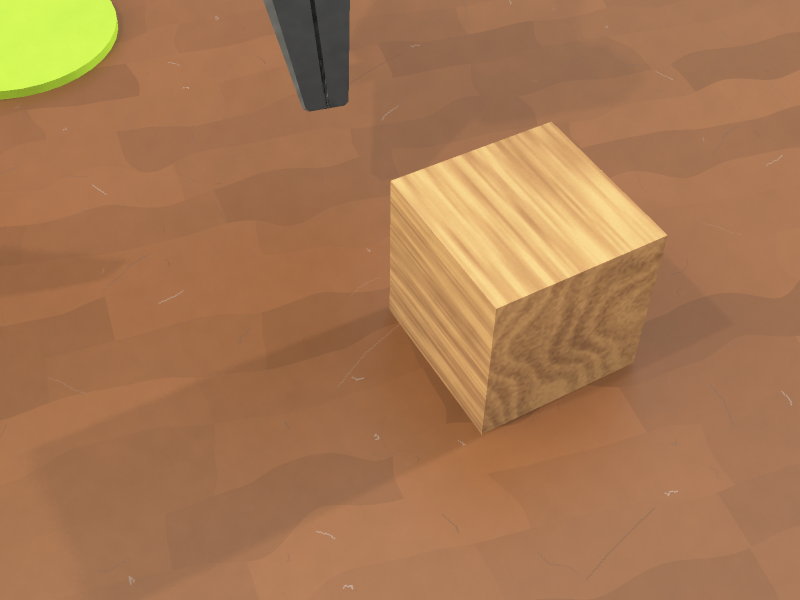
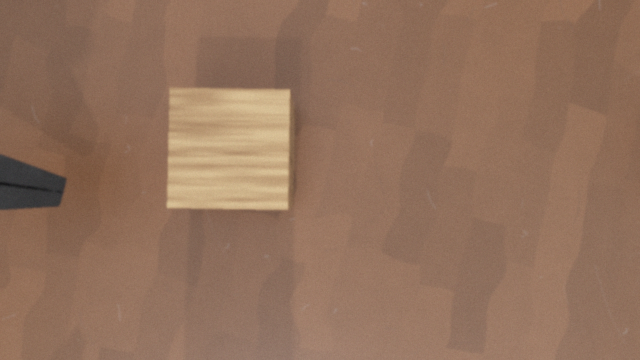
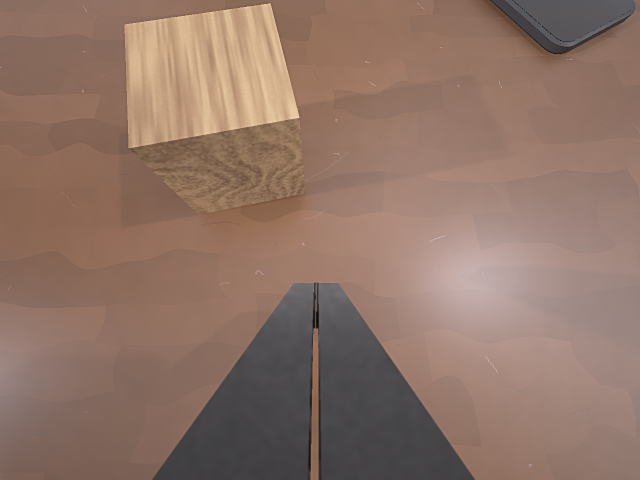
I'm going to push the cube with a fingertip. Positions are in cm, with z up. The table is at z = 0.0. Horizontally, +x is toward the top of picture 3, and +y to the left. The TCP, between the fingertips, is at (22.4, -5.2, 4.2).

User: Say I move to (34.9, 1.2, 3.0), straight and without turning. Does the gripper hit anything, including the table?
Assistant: Yes

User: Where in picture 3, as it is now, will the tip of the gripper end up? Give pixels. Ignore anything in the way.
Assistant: (192, 47)

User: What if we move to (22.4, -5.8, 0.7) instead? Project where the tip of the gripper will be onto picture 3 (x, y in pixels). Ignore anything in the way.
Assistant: (329, 299)

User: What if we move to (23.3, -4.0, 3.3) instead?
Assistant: (286, 268)

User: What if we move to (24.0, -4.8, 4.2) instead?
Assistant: (306, 243)

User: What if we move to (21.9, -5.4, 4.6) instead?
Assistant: (323, 304)

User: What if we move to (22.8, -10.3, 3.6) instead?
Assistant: (454, 282)

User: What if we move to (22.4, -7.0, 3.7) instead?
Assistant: (366, 292)
